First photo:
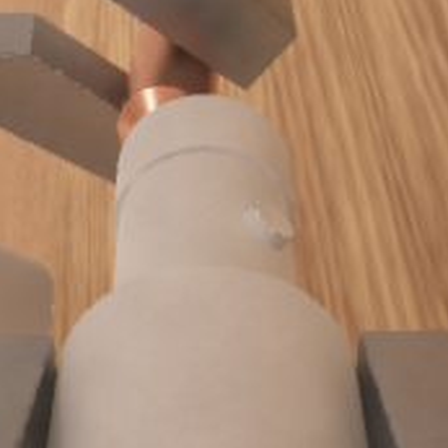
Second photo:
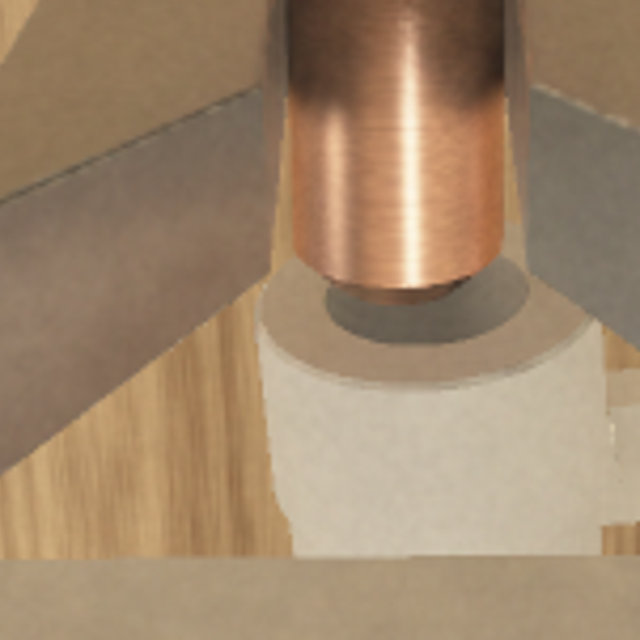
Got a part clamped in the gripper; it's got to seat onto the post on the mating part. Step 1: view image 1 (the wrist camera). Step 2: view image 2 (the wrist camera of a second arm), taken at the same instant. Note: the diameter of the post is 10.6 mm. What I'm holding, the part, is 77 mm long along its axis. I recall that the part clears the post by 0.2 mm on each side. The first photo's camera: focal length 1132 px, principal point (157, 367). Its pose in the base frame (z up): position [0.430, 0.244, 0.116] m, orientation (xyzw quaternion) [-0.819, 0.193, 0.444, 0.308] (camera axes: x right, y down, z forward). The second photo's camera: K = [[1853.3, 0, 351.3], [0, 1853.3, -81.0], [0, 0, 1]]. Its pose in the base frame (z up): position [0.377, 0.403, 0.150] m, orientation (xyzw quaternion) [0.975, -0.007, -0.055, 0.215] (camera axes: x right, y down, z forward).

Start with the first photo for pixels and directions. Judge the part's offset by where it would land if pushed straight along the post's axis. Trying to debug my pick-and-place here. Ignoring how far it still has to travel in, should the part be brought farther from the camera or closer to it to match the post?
Closer
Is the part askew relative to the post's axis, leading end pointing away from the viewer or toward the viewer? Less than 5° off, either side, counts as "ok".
ok
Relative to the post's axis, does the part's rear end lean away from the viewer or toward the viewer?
Toward
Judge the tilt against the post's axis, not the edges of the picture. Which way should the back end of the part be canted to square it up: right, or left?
It should be canted left.
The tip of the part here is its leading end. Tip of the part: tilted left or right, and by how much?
Left by 3.6°
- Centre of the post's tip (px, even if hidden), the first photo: (163, 139)
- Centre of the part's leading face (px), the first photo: (203, 172)
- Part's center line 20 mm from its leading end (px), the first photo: (204, 282)
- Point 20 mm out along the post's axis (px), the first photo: (145, 248)
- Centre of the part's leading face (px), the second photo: (426, 292)
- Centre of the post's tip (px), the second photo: (398, 275)
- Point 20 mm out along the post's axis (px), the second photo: (403, 613)
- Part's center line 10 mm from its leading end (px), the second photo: (439, 452)
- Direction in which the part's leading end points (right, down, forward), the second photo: [-0.09, -0.95, -0.30]
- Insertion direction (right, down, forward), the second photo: [-0.02, -0.96, -0.27]
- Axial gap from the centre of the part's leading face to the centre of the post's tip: 3.4 mm
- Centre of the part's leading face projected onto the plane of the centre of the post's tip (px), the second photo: (425, 233)
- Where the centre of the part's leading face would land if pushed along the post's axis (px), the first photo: (205, 155)
